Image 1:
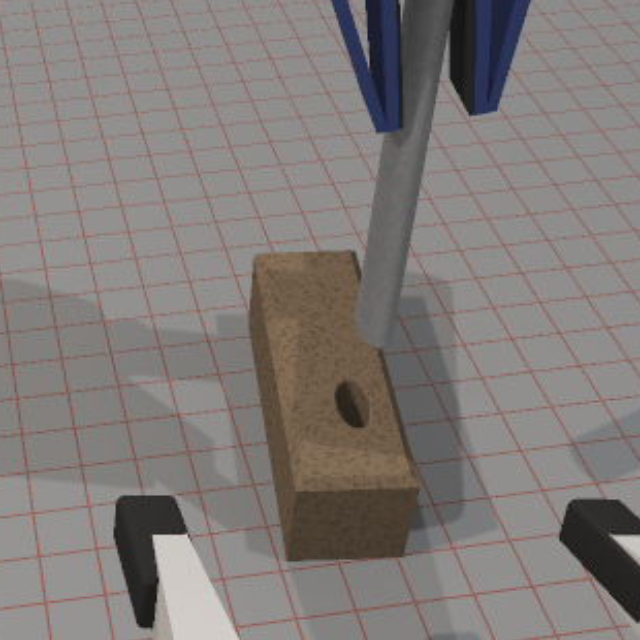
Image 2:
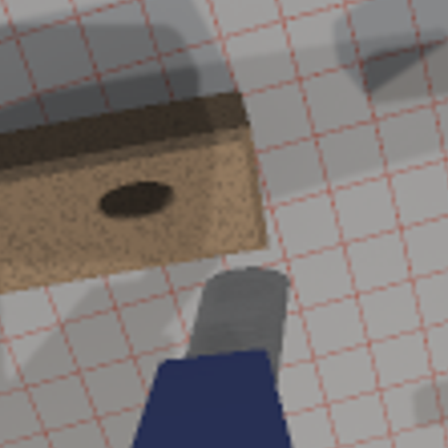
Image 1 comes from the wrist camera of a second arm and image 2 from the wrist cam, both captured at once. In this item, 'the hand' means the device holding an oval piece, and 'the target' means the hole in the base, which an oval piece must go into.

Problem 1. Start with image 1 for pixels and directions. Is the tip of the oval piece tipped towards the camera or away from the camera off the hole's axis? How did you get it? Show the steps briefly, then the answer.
Tip at (372, 332)
50 mm back along its center line: (424, 23)
If it were straight, that would be at (423, 47)
The difference has a component of 29.6 px away from the camera
At about 3.47 px/mm, that's 29.6 / 3.47 = 8.5 mm
Its back end leans asin(8.5 / 50) = 10° that way, so its tip points towards the camera
Final answer: Towards

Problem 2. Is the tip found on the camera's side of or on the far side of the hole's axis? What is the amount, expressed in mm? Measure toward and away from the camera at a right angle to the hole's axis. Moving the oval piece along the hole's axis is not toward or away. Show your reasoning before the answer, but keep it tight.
Image 1: tip at (372, 332), hole at (353, 403)
Image 2: tip at (246, 283), hole at (136, 200)
Let g be the gap along the axis, d the offset away from image 1's camera, and s the offset to the right in image 1
s ≈ 1.2 mm
In image 1 it looks 12.0 mm out along the axis: 0.73 g + 0.68 d = 12.0
In image 2 it looks 15.7 mm across the axis (right is positive): -0.99 d + 0.12 s = 15.7
Solving: g = 31.1 mm, d = -15.7 mm
Final answer: Camera's side, 15.7 mm

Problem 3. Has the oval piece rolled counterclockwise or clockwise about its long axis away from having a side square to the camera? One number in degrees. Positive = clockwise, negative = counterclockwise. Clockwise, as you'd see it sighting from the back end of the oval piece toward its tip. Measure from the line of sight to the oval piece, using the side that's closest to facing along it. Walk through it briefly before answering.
Across its tip, its midline runs from (360, 332) to (385, 332)
Square to the camera, that would run from (360, 330) to (385, 334)
So it's rolled about 16° counterclockwise
Final answer: -16
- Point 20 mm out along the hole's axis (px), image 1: (367, 323)
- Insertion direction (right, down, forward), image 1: [0.03, 0.68, 0.73]
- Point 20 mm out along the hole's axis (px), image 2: (138, 249)
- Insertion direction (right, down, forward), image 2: [-0.02, -0.53, 0.85]
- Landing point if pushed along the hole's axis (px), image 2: (230, 202)
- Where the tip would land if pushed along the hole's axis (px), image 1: (349, 461)

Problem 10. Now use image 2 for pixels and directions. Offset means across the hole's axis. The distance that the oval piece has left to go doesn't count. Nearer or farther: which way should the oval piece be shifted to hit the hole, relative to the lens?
Nearer

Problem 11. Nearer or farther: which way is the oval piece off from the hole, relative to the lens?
Farther
